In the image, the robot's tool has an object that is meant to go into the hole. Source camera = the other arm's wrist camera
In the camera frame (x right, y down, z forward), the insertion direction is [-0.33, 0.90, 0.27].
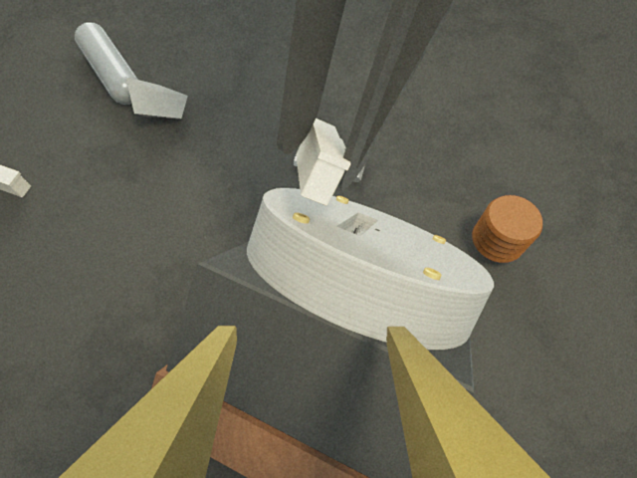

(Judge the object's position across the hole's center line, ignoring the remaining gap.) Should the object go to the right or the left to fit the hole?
It should go to the right.
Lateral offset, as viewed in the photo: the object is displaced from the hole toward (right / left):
Left
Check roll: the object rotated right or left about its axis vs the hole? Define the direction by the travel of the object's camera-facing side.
right
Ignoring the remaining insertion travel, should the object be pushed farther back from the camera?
Yes.
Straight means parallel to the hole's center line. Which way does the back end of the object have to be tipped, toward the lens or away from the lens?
Away from the lens
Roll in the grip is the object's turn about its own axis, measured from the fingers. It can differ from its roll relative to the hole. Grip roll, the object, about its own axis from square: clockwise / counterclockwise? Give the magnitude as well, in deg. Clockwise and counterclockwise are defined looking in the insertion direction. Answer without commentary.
counterclockwise, 28 degrees
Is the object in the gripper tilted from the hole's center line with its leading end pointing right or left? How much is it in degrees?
left, 6 degrees
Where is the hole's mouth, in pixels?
(359, 223)
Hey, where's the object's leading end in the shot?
(309, 177)
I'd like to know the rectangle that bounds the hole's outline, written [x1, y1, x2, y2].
[335, 212, 378, 236]
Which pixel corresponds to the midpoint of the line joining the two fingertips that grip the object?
(321, 163)
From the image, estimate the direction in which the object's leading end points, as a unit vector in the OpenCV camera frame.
[-0.41, 0.82, 0.39]
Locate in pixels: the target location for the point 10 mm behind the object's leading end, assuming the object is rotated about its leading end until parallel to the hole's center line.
(320, 148)
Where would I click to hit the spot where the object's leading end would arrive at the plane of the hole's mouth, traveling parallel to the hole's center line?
(296, 215)
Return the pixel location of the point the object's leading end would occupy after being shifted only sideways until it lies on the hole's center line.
(372, 190)
